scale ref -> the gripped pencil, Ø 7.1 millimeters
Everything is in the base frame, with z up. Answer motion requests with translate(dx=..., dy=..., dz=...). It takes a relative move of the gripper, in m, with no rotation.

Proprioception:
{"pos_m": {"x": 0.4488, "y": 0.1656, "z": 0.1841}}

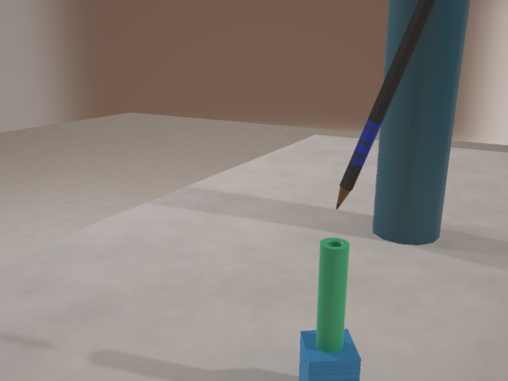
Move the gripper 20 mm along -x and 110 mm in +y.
translate(dx=-0.0200, dy=0.1100, dz=0.0000)
